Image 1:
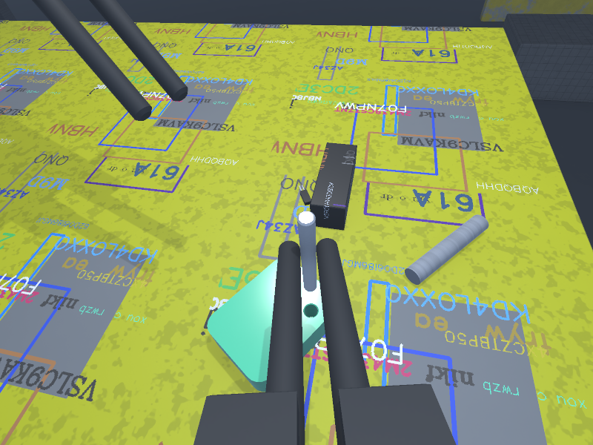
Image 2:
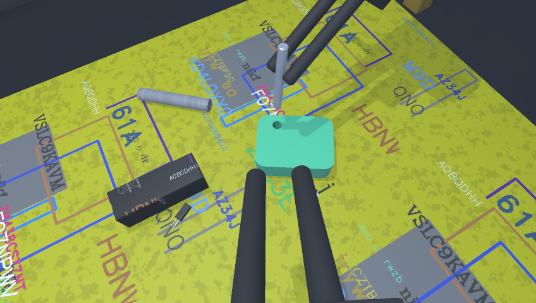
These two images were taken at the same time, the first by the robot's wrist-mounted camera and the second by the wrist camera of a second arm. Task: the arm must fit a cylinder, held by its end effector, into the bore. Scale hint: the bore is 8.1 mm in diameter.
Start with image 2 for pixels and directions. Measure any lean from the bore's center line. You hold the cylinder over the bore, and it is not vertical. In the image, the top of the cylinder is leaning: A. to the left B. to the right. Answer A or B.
B
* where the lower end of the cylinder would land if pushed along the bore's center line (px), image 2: [276, 124]
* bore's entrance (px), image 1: [310, 310]
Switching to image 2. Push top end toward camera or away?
toward
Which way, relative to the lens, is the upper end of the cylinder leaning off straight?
Away from the lens
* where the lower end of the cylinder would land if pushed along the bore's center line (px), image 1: [312, 310]
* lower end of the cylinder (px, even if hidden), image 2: [276, 106]
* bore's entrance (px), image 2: [277, 124]
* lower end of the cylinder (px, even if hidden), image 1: [310, 286]
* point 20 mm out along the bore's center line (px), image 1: [309, 294]
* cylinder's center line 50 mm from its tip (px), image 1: [307, 235]
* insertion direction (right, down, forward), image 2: [0.02, 0.44, 0.90]
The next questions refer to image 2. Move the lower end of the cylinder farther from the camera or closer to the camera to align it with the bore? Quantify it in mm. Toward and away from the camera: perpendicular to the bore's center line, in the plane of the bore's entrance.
closer, 0.3 mm
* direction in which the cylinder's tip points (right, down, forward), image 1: [0.06, 0.56, 0.82]
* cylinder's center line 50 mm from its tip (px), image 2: [281, 60]
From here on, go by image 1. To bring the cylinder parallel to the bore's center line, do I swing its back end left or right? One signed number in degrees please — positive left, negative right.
0
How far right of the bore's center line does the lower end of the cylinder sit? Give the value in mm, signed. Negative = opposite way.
0.6
